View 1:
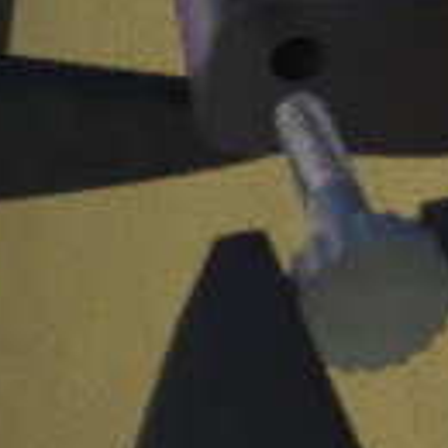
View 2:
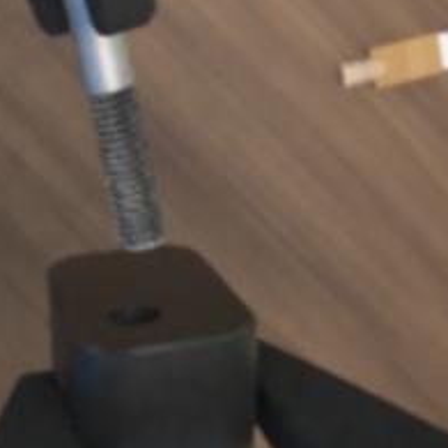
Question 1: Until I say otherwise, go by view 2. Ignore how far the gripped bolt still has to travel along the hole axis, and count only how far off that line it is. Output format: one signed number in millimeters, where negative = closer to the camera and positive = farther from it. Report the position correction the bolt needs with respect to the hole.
0.6

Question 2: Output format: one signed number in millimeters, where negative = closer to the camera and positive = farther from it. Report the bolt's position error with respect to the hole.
-0.6

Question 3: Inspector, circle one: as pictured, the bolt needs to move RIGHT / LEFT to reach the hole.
Left

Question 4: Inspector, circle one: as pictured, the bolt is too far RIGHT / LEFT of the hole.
Right

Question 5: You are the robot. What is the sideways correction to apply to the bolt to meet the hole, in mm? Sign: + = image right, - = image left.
-1.0 mm

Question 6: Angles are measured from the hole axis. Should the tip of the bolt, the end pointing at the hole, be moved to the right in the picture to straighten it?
No

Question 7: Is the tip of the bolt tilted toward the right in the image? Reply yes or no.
yes

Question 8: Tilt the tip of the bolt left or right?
Left

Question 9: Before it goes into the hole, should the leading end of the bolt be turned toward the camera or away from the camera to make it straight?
toward

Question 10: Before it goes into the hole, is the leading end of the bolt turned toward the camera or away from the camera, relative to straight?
away
